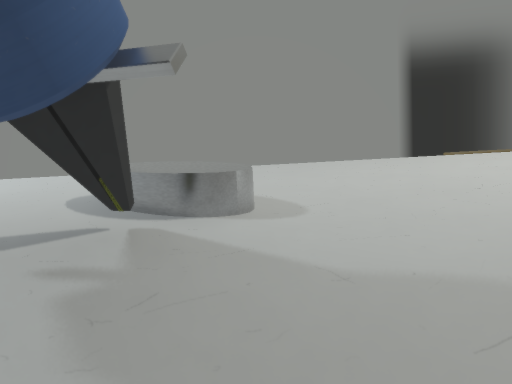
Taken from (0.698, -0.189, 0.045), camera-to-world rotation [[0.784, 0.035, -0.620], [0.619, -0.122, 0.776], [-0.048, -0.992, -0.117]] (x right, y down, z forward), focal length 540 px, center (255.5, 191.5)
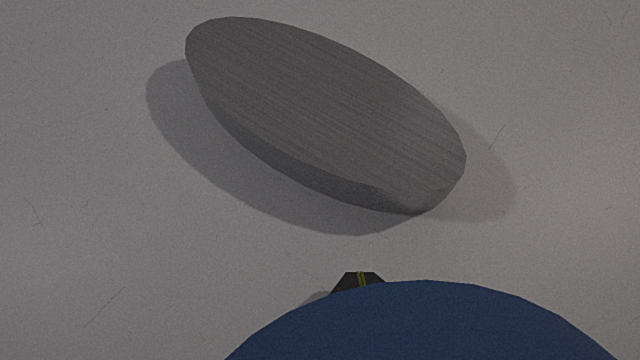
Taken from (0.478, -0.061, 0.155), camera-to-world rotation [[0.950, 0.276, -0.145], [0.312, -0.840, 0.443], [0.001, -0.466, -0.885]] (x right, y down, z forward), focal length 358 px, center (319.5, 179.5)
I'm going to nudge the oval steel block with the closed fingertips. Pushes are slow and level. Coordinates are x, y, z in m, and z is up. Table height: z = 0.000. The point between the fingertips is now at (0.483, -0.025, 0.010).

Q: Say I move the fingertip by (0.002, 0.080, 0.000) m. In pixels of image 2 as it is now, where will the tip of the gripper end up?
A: (405, 123)

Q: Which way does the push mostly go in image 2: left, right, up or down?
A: up

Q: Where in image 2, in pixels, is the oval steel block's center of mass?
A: (312, 107)

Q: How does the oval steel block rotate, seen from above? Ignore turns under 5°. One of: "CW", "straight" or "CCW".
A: CCW

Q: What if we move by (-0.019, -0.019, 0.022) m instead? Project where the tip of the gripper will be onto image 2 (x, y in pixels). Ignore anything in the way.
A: (296, 298)
